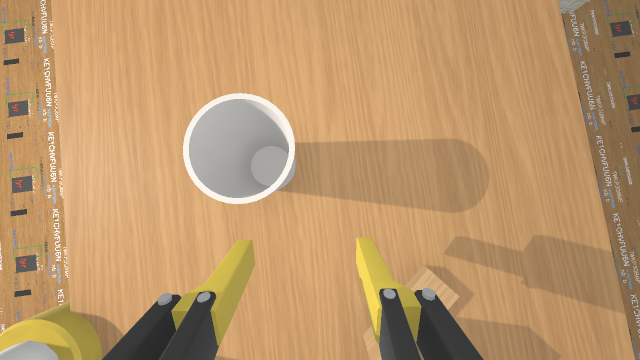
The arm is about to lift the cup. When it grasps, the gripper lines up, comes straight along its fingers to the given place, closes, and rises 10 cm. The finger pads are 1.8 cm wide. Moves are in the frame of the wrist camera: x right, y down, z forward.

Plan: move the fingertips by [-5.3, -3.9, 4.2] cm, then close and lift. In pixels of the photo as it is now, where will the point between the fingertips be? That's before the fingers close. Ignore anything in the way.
[241, 185]

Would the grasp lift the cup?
No
